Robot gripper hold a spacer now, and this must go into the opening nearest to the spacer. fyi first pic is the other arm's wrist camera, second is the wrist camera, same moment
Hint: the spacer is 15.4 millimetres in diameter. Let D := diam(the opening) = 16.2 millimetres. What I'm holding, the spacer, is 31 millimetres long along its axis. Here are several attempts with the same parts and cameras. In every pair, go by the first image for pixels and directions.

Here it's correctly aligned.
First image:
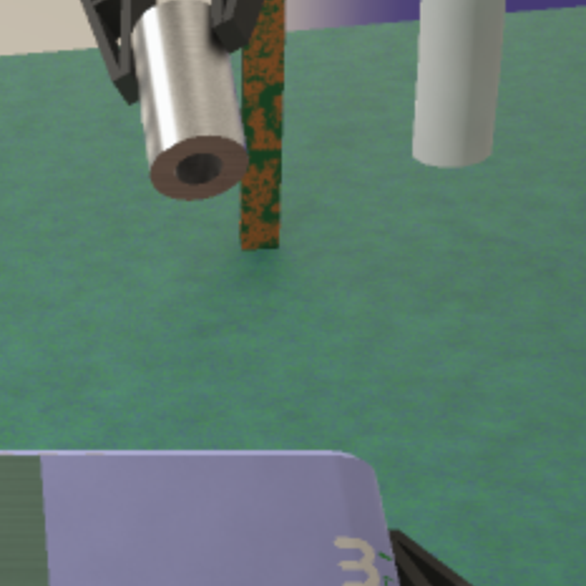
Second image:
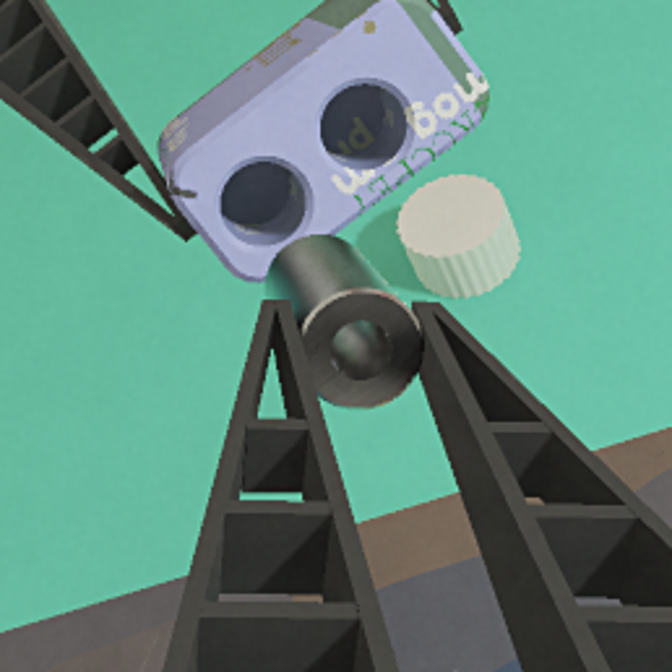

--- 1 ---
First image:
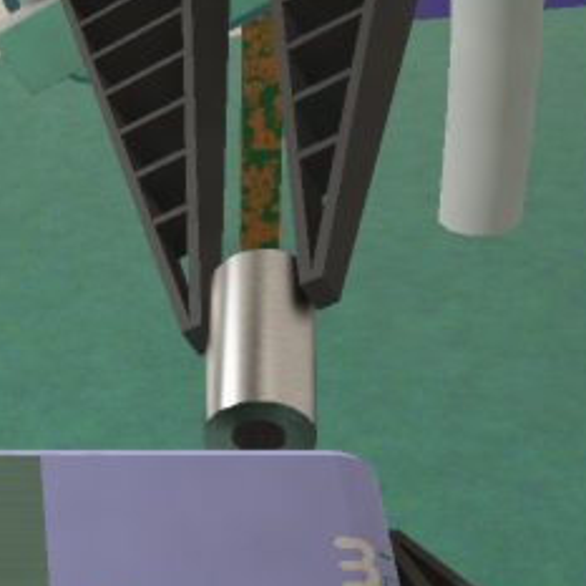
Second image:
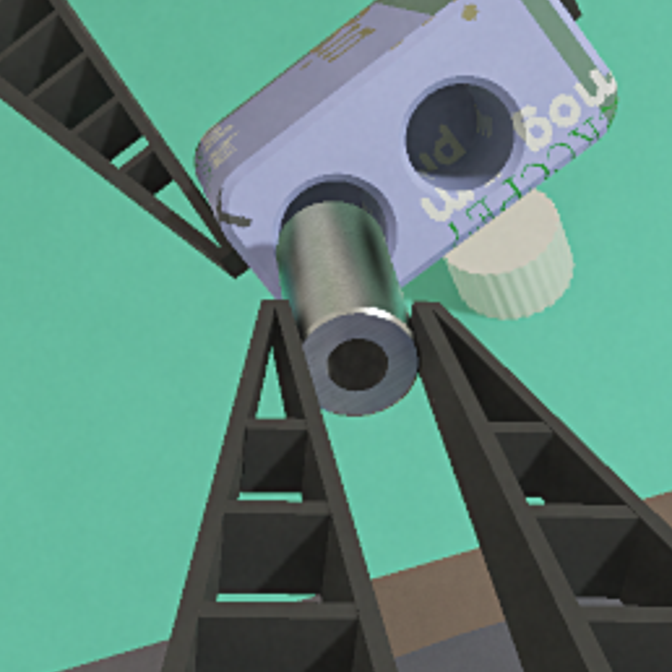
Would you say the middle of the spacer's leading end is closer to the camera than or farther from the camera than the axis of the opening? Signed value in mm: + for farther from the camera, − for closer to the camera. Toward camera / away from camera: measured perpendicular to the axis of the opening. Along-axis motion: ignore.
-0.8
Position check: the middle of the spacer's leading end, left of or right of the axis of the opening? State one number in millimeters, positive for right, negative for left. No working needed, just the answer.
2.2
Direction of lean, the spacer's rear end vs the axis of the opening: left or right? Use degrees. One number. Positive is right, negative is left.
8
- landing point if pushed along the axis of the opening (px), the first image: (269, 501)

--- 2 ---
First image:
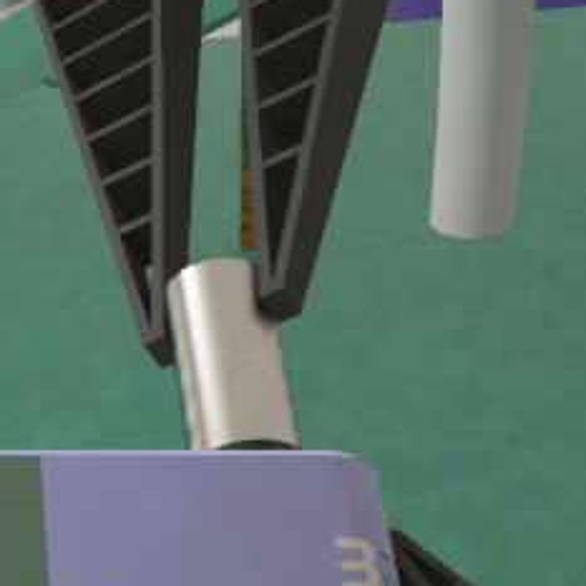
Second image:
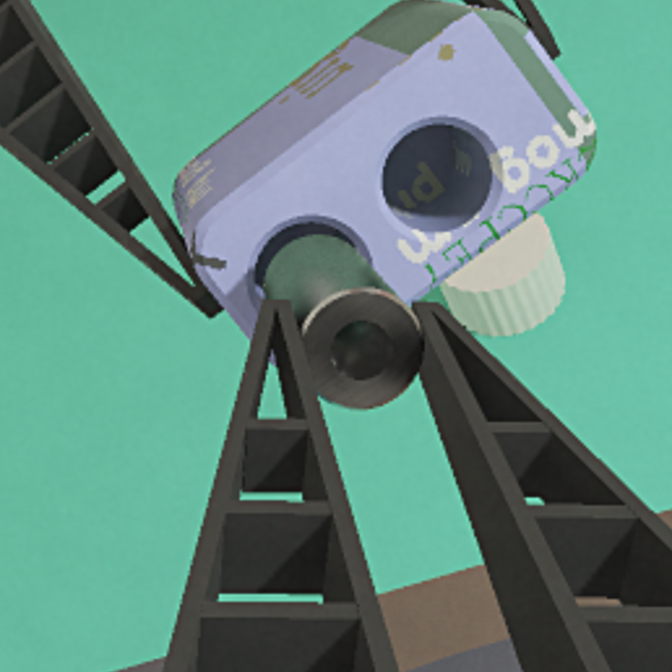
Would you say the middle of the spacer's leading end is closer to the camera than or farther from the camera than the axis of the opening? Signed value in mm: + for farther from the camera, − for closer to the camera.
-0.1
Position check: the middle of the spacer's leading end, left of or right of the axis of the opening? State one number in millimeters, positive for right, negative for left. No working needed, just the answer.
-0.1
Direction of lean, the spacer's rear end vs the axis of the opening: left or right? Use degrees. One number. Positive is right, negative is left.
0
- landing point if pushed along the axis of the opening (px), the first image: (252, 505)
